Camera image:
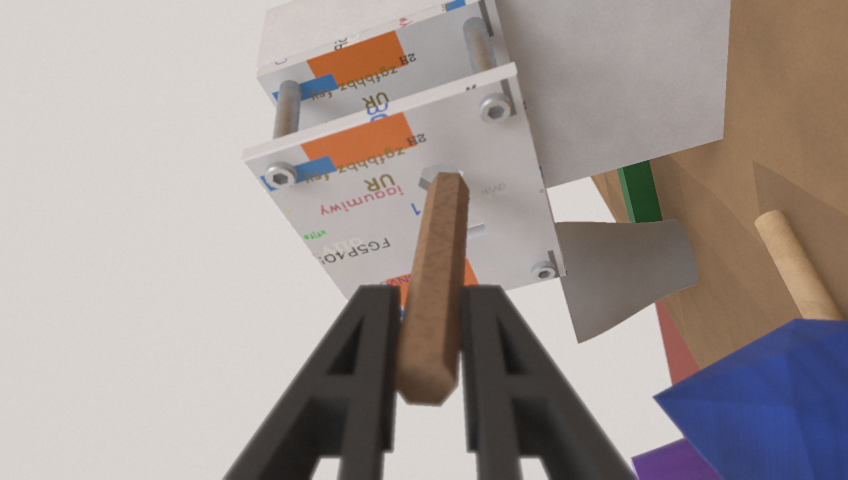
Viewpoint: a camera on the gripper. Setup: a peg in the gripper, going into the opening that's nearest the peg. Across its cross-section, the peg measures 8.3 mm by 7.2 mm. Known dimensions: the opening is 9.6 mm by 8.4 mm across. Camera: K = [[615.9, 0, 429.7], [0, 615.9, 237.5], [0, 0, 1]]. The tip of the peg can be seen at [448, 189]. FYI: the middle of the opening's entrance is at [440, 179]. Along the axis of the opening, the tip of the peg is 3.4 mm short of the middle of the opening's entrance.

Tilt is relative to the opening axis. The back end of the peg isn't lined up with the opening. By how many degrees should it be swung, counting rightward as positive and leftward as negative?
+7°
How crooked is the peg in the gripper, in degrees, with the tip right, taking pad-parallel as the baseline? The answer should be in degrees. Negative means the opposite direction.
5
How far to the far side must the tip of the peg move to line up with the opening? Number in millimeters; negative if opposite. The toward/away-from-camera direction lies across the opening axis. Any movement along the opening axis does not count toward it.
0.3
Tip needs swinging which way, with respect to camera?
Toward the camera.
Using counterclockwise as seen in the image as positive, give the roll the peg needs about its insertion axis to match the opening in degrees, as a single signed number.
18
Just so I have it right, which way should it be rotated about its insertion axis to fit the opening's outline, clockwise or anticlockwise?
Anticlockwise
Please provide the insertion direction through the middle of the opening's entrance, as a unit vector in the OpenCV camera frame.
[-0.08, -0.74, 0.66]
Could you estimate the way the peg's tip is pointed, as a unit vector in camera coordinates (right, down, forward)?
[0.08, -0.49, 0.87]
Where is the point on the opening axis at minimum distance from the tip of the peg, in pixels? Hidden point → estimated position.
[442, 191]
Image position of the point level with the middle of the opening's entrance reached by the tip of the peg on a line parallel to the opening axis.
[446, 177]
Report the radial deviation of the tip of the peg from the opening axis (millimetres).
1.3 mm
